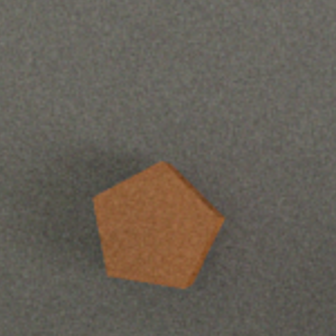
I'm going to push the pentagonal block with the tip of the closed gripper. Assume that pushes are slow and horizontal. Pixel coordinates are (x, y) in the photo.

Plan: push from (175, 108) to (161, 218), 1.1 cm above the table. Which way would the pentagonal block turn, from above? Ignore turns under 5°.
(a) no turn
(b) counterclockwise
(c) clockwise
a

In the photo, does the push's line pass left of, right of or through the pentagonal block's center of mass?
Through it

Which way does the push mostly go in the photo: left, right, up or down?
down
